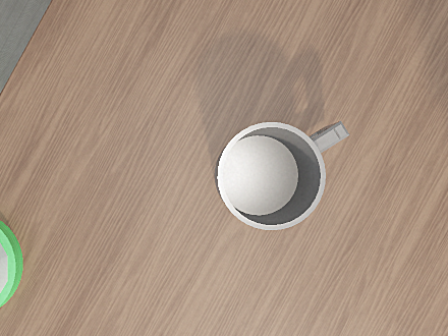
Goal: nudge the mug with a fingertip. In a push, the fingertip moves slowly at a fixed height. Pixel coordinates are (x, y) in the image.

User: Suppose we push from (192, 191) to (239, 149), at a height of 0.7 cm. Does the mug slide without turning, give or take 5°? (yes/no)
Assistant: no
